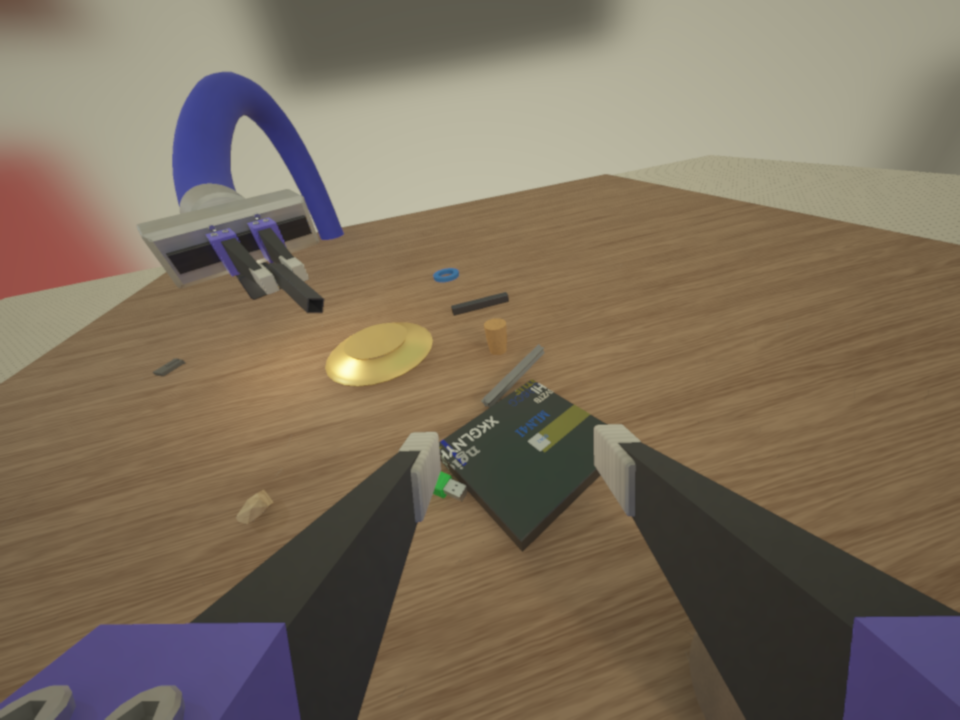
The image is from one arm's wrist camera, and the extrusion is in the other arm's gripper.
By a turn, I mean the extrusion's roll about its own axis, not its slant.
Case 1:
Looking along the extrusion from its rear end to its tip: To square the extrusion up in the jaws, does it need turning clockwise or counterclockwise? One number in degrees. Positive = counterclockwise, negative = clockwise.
-25.7
